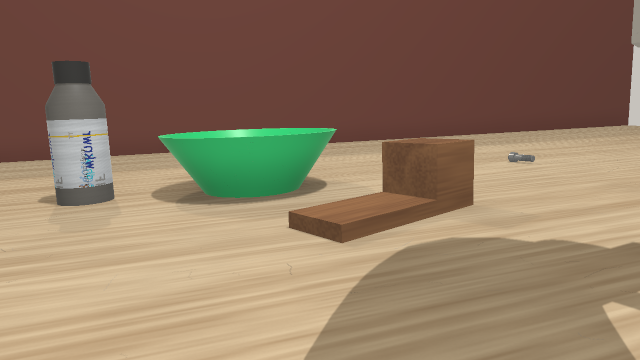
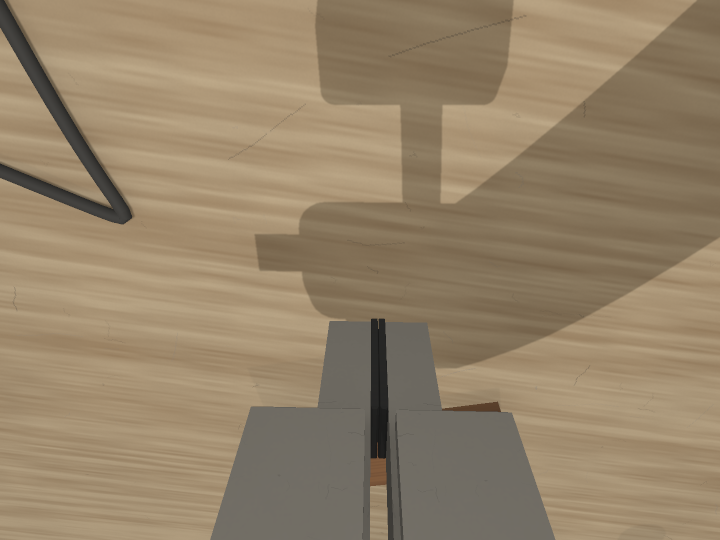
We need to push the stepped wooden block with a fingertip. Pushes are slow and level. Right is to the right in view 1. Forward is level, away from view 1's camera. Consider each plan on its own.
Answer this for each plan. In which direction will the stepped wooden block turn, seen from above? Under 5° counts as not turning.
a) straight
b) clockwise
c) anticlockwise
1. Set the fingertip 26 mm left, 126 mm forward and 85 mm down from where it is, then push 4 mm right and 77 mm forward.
c
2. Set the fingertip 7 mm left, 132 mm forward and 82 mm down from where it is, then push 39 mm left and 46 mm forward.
c
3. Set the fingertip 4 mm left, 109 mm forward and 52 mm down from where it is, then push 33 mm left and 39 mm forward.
c
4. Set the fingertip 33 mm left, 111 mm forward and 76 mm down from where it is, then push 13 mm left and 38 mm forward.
c
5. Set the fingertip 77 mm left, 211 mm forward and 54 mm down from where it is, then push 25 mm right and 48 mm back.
b
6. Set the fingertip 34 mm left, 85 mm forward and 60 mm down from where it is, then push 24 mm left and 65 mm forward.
c
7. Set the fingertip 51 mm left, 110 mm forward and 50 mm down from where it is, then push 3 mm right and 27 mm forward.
c
